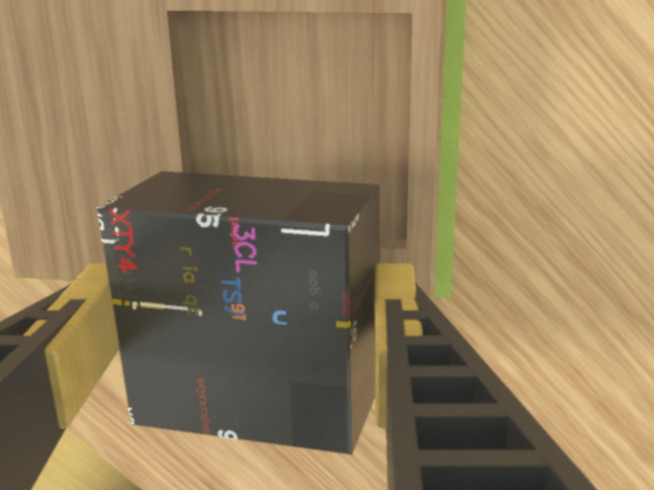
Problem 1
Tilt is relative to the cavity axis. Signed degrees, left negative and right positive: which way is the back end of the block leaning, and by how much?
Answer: -7°
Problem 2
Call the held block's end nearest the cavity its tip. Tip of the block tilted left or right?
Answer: Right
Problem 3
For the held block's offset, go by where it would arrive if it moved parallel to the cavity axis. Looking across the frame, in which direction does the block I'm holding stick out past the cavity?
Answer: To the left.
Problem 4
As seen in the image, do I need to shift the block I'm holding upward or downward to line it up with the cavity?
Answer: upward
